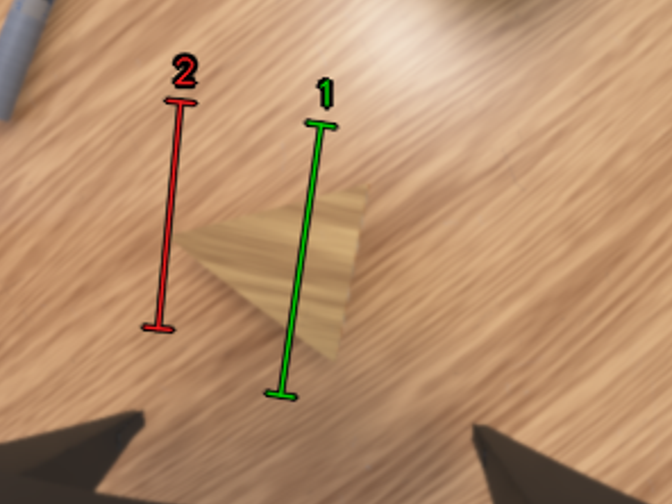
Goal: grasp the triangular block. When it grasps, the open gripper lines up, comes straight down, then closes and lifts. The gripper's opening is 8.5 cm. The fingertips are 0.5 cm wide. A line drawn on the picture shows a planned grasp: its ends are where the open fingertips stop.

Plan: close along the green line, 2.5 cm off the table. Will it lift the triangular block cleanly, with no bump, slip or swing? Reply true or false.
true
